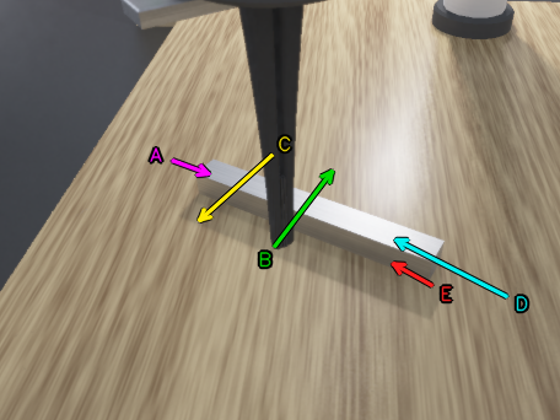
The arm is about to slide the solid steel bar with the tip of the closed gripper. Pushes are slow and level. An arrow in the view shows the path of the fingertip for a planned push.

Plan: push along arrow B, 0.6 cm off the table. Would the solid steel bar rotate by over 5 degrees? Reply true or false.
true
